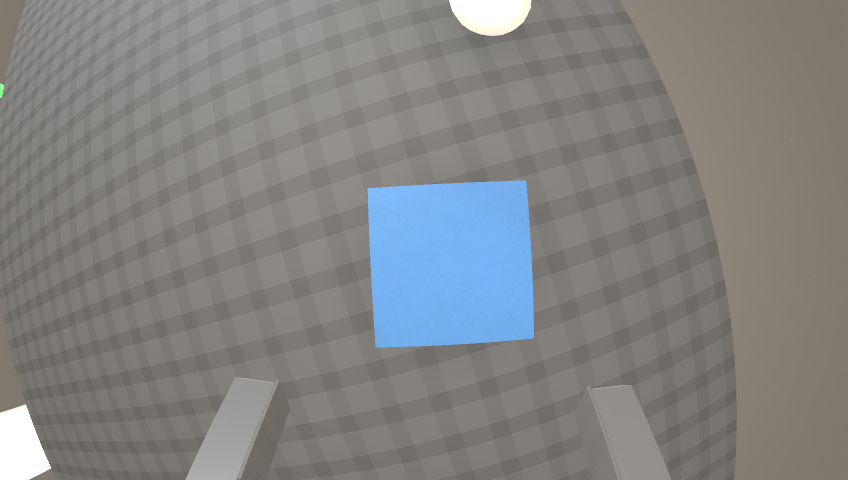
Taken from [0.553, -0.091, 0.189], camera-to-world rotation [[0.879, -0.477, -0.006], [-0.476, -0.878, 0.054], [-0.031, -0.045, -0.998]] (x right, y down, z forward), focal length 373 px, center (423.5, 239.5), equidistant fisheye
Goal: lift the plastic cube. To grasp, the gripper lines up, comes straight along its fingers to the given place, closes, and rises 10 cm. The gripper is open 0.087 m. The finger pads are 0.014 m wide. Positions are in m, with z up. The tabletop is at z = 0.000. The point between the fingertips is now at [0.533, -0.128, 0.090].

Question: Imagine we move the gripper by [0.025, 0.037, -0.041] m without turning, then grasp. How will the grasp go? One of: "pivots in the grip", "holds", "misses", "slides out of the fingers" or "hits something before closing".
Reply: holds
